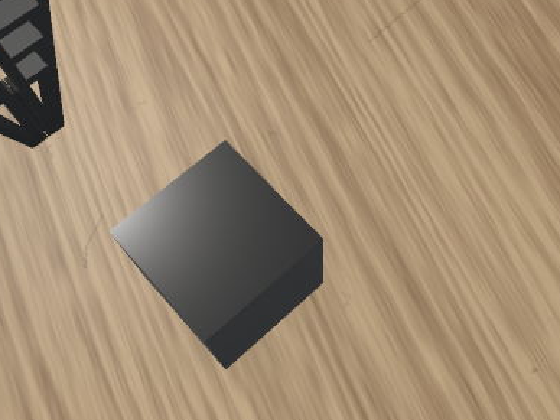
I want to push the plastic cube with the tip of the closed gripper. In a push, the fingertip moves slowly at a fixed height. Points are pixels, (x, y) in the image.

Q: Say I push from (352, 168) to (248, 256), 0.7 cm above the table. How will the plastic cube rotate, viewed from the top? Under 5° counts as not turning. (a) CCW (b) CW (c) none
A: c
